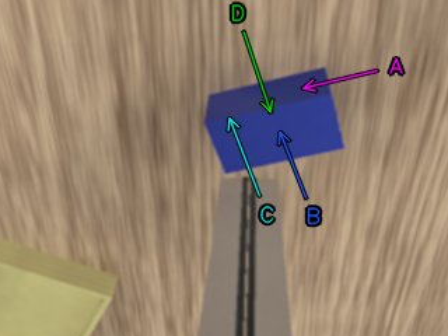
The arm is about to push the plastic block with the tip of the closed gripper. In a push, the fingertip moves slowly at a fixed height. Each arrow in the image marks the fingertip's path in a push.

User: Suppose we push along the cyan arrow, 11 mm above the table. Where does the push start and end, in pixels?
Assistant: From [259, 196] to [229, 118]

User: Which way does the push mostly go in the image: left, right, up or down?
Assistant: up

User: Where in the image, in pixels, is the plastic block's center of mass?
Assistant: [274, 120]

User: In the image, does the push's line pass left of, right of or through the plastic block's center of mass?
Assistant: Left of it

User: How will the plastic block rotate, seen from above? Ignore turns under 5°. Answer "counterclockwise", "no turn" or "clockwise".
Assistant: clockwise
